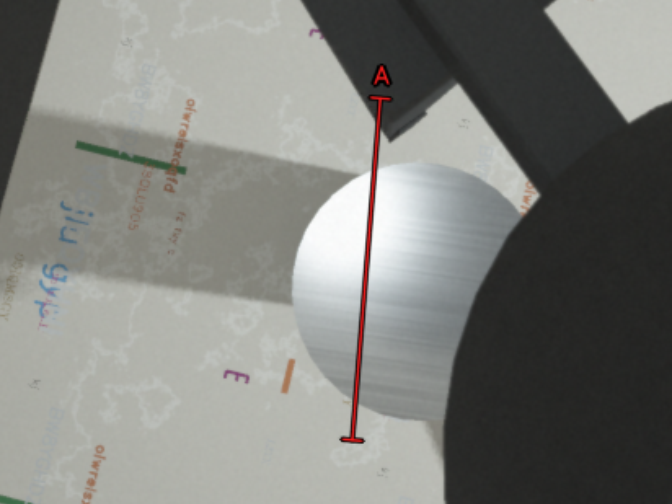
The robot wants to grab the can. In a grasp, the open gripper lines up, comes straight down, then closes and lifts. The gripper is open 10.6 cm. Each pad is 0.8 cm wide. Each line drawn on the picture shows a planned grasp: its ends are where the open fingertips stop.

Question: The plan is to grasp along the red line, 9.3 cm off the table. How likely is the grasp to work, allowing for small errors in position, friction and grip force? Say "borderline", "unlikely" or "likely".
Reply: likely
